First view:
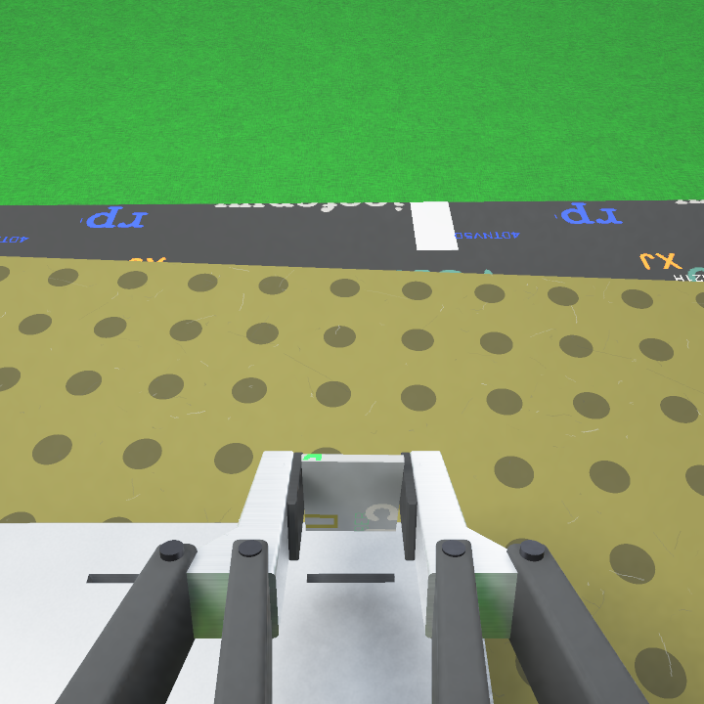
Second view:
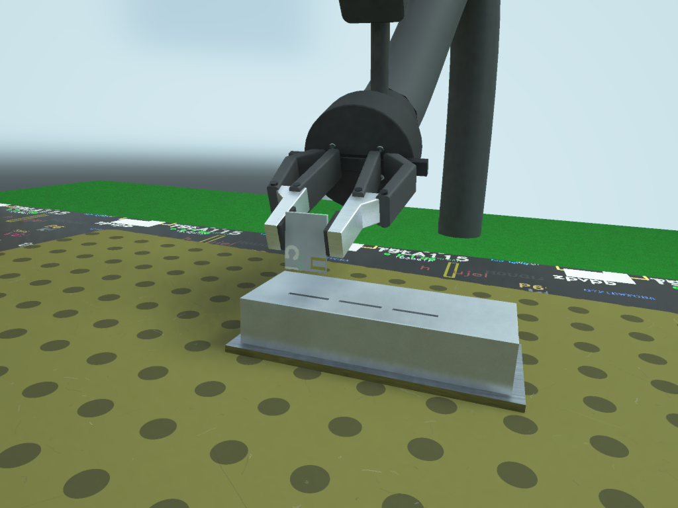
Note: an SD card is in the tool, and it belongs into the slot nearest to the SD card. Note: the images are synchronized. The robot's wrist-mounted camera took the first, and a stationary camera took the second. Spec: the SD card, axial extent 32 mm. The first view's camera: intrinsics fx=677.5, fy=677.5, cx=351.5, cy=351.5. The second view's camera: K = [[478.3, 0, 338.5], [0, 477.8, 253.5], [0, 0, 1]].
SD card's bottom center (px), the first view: (350, 527)
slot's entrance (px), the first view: (350, 578)
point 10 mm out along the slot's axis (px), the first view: (350, 559)
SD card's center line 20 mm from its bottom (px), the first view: (352, 486)
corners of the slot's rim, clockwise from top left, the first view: (307, 573), (394, 573), (395, 582), (306, 582)
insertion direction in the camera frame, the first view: [0.00, 0.72, 0.69]
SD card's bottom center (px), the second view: (305, 270)
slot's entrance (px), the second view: (308, 296)
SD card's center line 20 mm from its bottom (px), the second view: (306, 235)
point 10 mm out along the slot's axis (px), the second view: (309, 279)
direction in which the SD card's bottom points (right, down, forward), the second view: [-0.03, 0.97, 0.22]
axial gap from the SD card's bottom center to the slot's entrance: 17 mm
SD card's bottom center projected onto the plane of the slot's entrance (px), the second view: (304, 299)
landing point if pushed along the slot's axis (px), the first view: (350, 559)

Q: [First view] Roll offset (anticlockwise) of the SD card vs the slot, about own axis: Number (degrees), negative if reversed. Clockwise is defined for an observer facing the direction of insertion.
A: 0

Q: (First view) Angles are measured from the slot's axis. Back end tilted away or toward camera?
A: toward

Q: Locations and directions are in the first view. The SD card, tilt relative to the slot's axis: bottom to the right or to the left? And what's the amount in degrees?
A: 1° left

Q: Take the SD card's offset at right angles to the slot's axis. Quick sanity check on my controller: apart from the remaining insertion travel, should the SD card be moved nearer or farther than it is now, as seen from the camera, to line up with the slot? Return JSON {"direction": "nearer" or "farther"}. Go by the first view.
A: {"direction": "nearer"}

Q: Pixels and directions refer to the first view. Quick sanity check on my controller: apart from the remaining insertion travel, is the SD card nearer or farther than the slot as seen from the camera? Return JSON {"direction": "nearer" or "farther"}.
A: {"direction": "farther"}
